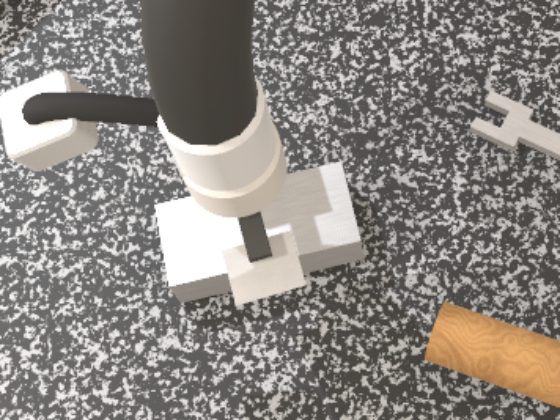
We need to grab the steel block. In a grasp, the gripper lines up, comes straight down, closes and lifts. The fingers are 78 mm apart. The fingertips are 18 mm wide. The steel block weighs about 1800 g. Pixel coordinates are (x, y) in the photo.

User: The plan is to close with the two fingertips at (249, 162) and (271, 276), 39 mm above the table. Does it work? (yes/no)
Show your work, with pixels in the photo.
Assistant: Way in: clear.
Between the pads: nothing. They close 4 mm short of it.
Answer: no
